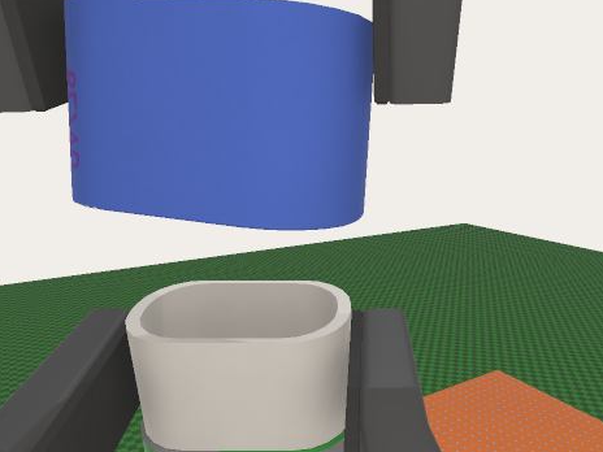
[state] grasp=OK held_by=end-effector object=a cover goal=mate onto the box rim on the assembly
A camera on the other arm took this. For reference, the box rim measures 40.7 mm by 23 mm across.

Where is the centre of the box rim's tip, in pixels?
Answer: [241, 308]

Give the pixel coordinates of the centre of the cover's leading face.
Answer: [221, 204]

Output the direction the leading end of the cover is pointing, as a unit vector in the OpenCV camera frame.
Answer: [-0.07, 0.98, 0.20]

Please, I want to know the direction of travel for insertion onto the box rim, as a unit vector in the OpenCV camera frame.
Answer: [0.00, 0.94, 0.35]

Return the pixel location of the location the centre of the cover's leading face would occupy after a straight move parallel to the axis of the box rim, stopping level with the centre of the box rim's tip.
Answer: [235, 335]

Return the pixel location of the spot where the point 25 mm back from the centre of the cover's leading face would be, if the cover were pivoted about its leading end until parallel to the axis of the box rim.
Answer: [203, 31]

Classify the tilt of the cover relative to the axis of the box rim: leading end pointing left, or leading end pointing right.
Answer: left

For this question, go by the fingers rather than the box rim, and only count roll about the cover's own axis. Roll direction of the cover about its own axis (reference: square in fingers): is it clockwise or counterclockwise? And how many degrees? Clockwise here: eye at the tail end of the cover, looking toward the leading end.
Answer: clockwise, 14°

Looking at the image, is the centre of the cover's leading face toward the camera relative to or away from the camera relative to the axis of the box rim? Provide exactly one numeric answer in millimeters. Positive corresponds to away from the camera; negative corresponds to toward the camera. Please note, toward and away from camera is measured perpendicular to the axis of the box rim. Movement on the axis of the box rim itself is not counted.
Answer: -9

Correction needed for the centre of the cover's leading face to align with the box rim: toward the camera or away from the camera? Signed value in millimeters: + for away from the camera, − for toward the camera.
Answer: 9

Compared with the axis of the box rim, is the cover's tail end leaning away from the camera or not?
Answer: yes

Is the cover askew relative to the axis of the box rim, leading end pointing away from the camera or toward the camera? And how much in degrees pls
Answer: toward, 8°

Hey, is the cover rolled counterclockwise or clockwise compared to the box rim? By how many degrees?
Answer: clockwise, 14°
